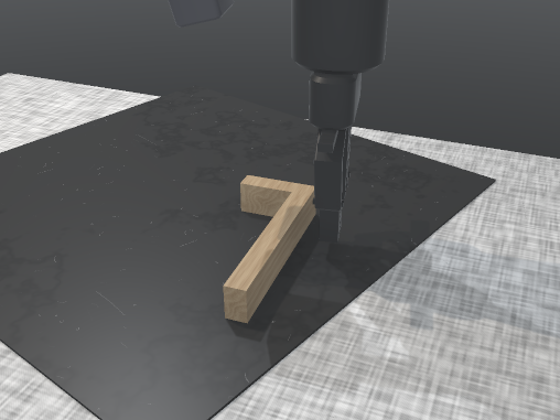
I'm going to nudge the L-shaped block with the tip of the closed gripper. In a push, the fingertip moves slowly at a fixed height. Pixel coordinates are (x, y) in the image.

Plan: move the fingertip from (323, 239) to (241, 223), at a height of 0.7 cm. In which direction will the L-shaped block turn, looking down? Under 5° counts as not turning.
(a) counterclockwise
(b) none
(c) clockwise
a
